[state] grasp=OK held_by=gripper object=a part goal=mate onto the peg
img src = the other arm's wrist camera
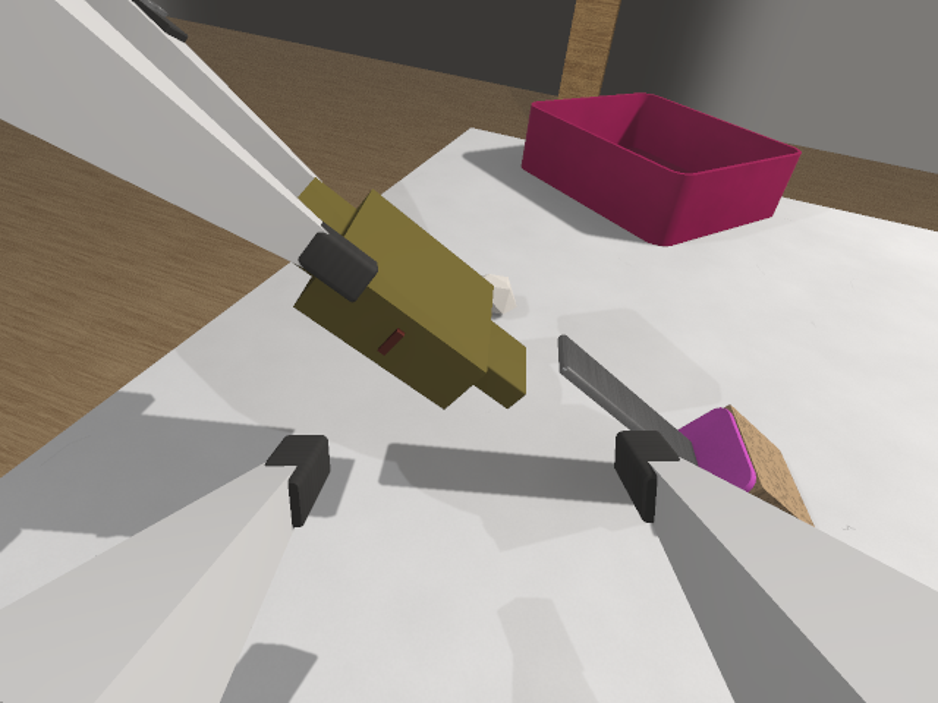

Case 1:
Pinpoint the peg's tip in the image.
[560, 351]
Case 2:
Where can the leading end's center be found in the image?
[517, 377]
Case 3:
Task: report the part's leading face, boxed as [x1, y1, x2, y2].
[507, 346, 527, 410]
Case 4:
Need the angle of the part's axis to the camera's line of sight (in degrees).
65
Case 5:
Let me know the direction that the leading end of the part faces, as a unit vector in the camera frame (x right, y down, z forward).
[0.76, 0.56, 0.33]
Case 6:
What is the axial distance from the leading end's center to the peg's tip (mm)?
9.2
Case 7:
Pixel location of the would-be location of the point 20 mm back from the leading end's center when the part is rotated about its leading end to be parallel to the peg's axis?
[466, 337]
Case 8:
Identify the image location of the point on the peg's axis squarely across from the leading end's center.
[540, 334]
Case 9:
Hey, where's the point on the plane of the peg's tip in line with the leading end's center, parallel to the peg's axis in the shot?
[539, 394]
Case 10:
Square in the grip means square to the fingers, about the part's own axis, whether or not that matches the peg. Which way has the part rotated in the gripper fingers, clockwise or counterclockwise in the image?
Clockwise
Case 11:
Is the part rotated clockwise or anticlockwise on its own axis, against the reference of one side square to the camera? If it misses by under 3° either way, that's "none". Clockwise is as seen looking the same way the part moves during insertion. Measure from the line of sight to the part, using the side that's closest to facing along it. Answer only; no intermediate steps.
Clockwise
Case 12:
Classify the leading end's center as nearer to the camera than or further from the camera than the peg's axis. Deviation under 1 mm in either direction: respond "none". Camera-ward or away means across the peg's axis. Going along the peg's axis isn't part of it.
Nearer
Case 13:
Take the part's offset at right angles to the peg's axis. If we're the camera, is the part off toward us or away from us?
toward us
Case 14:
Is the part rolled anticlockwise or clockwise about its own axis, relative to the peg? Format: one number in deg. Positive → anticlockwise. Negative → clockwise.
2
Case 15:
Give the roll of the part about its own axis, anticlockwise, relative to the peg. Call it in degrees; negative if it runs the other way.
2
